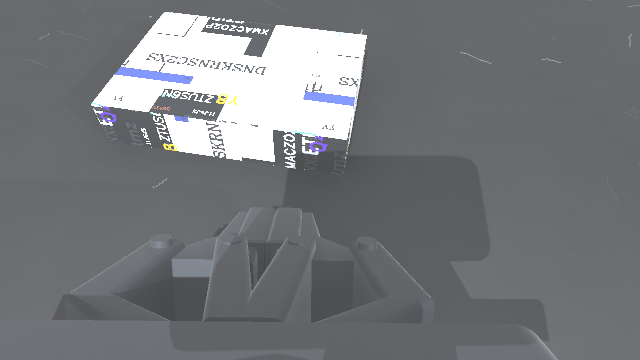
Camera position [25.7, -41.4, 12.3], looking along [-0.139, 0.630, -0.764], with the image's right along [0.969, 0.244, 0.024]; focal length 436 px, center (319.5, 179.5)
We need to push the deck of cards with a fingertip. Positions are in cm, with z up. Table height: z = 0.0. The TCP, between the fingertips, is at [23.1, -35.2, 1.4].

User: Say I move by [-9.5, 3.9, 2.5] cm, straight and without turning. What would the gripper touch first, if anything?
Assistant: Nothing

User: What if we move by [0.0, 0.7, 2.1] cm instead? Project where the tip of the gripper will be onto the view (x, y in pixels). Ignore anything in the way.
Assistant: [280, 184]
